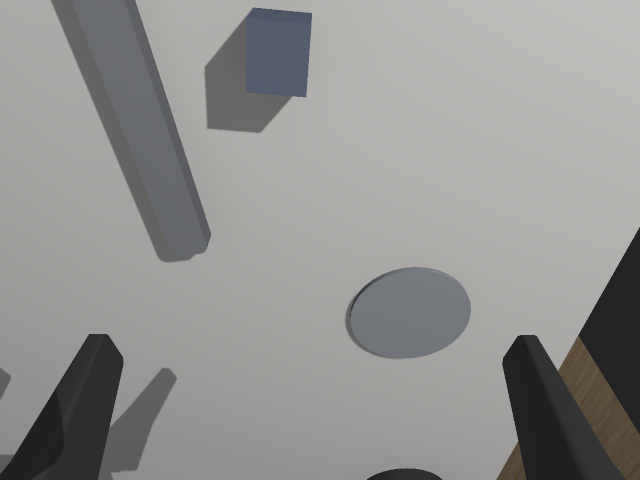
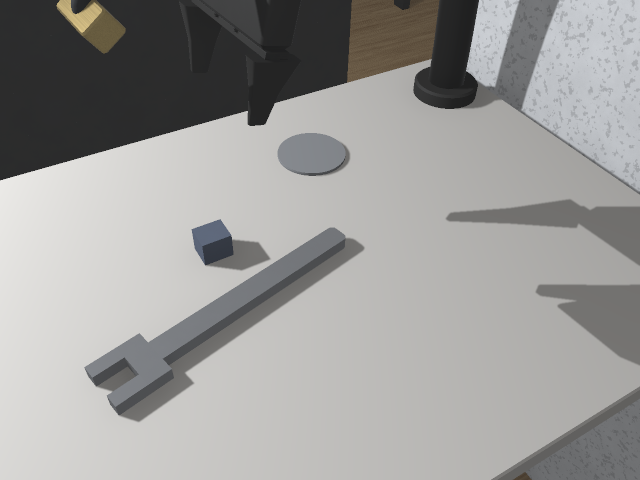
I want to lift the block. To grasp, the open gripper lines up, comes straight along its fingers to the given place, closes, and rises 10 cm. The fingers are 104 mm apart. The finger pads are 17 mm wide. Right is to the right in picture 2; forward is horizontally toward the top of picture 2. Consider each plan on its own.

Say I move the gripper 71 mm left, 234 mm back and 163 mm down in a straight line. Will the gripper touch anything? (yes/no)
yes

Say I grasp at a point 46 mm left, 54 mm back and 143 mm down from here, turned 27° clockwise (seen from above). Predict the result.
It slips out as the fingers close.

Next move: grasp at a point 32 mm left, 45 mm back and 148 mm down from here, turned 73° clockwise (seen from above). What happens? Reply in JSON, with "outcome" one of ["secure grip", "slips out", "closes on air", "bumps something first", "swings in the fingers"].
{"outcome": "secure grip"}
